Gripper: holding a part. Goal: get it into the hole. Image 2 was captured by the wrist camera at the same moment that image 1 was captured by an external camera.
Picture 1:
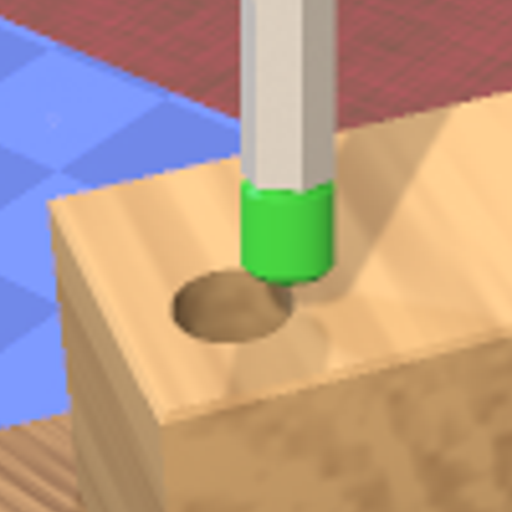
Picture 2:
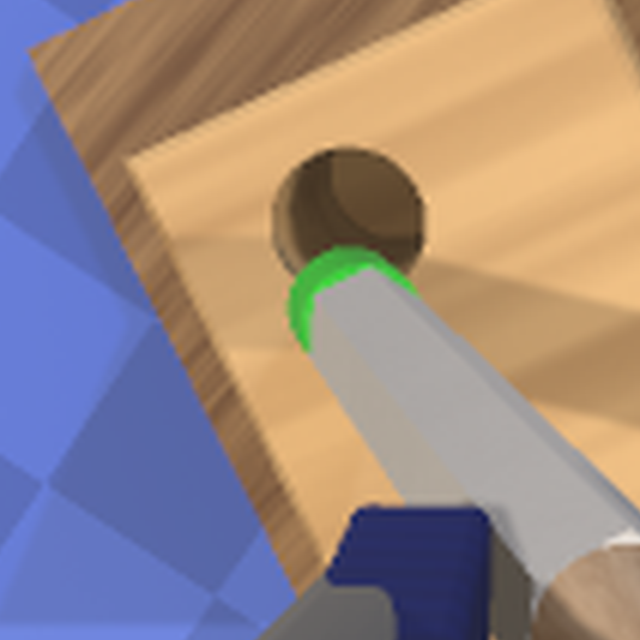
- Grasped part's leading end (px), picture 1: (288, 272)
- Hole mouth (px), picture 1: (232, 305)
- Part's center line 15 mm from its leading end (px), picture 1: (287, 123)
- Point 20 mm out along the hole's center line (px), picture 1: (220, 133)
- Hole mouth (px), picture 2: (348, 224)
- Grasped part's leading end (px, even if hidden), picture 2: (345, 304)
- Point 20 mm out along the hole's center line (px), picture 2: (311, 264)
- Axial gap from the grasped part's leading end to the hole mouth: 4.0 mm
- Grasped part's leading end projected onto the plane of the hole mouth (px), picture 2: (352, 295)
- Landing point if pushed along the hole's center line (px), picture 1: (290, 305)
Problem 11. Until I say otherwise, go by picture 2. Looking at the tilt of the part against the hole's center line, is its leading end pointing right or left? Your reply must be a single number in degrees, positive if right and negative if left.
-15.9
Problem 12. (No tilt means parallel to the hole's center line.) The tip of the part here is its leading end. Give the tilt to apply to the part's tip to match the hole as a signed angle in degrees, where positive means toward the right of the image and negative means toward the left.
+15.9°
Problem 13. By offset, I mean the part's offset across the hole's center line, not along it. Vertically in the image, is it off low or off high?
Low
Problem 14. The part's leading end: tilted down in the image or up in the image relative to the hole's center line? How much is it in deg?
0.8 degrees up
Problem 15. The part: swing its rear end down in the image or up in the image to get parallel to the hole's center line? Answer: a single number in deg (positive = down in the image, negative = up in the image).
-0.8
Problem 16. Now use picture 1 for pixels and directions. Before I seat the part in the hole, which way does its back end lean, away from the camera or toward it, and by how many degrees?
Away from the camera, by 15.6 degrees.
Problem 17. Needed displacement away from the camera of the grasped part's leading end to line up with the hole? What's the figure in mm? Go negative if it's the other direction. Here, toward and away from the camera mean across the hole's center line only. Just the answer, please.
0.6
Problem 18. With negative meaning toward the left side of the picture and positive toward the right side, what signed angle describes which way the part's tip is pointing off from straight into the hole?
-3.1°
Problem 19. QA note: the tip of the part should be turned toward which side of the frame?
Right
